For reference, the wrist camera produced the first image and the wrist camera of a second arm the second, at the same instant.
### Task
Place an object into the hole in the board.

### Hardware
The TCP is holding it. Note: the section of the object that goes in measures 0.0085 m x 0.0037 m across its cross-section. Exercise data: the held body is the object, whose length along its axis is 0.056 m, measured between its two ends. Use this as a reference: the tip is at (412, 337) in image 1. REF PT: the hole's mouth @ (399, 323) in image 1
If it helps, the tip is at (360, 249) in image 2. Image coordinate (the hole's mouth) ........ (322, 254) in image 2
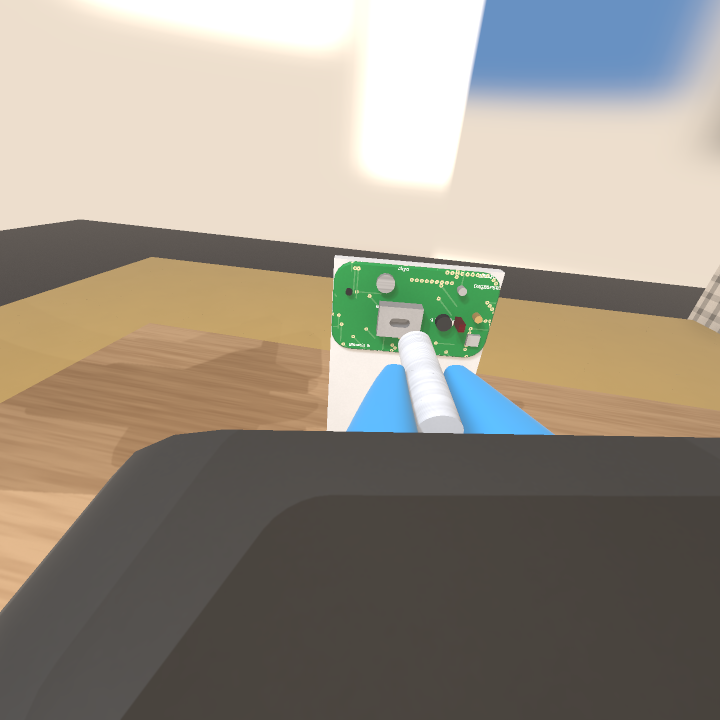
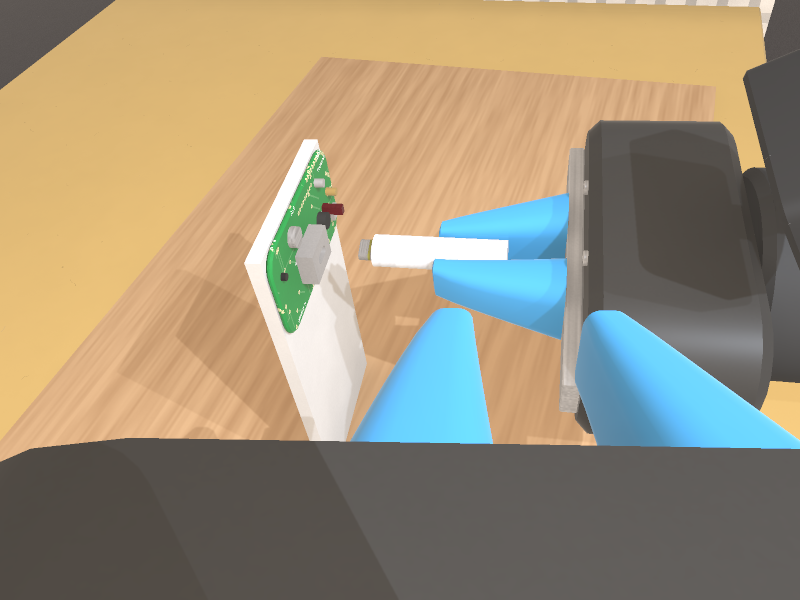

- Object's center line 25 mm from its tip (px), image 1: (421, 370)
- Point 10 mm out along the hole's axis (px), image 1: (401, 332)
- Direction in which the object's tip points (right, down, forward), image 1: [0.01, -0.49, 0.87]
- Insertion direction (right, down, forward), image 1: [0.01, -0.49, 0.87]
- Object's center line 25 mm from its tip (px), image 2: (424, 252)
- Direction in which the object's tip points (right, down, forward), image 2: [-0.98, -0.06, 0.20]
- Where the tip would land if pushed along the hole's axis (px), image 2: (324, 247)
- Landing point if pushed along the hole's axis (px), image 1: (408, 323)

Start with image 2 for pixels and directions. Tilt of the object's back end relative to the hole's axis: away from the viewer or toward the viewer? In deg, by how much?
0 degrees

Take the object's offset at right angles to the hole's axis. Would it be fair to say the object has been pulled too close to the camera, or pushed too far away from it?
pushed

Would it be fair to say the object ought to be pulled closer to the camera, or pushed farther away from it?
pulled

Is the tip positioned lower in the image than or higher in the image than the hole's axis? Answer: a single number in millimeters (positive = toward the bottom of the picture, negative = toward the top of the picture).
-2.8

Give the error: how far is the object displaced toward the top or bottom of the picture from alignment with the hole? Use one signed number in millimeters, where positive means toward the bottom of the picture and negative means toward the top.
-2.8 mm

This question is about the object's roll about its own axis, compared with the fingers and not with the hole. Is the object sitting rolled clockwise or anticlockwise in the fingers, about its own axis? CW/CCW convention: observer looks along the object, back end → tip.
Anticlockwise

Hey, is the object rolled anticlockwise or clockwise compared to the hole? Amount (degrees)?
Anticlockwise, 21 degrees

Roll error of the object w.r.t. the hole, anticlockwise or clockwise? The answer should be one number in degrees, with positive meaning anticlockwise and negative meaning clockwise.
21

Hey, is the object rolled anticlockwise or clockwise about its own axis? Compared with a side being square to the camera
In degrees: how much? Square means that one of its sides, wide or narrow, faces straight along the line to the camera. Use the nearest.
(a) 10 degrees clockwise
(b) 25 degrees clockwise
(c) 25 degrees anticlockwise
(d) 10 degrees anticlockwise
b

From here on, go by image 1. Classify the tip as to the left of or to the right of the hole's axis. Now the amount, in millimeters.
Right, 3.6 mm
